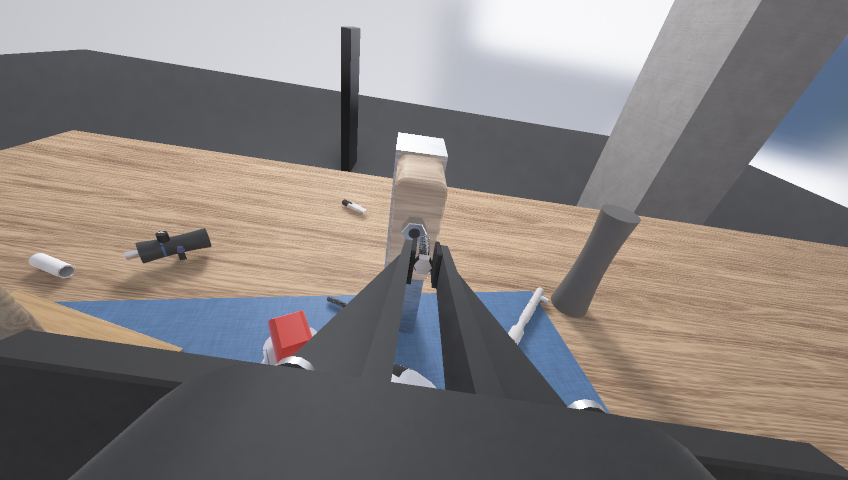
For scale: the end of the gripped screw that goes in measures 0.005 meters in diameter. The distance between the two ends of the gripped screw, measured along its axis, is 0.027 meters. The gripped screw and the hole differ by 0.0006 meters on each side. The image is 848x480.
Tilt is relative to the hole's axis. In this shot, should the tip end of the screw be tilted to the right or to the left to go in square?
It should be tilted to the left.
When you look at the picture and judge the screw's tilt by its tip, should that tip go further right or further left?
The tip should go further left.
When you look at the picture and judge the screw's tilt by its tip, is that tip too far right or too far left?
The tip is too far right.
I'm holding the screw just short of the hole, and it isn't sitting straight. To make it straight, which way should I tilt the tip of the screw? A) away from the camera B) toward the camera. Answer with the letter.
B
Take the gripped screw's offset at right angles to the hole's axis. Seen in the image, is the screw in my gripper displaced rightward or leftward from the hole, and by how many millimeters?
Rightward, 5.3 mm
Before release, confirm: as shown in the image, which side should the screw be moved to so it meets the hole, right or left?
Left
